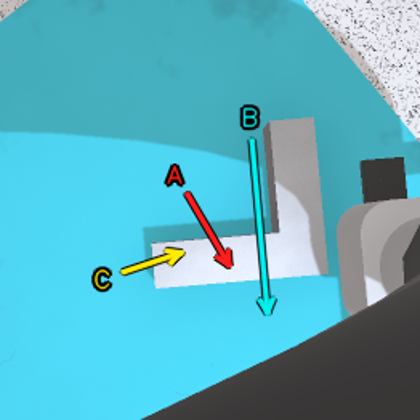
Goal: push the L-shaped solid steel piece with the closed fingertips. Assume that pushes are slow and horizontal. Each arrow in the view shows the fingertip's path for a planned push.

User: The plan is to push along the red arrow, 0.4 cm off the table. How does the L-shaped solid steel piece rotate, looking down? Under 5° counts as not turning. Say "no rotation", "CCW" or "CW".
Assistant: CCW
